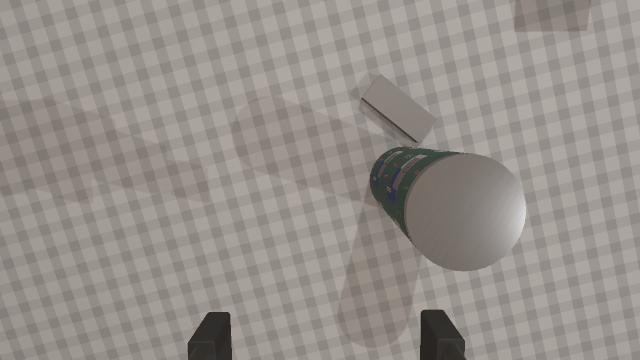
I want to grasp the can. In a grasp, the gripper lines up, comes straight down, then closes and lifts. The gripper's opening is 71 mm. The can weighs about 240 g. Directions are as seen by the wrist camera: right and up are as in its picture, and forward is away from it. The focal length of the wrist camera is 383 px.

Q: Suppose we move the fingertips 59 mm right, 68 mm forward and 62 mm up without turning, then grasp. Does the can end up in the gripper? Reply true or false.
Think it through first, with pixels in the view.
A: Open fingertips: (366, 178) and (494, 176)
Their height above the table: 89 mm
Way in: clear.
The fingers overlap it by 45 mm from their tips.
Width at the pads: 52 mm
Once gripped, the pads press on it about 5° from head-on.
Weight: about 240 g
Center of mass: (425, 192), 12 mm horizontally from the middle of where it's gripped
The pads can hold that.
Answer: true

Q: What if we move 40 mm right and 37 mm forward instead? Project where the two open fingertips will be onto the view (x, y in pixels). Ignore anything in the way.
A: (332, 307) and (482, 306)

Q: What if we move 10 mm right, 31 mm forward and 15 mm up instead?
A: (270, 280) and (425, 278)

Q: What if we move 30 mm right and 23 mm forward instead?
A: (312, 318) and (475, 317)
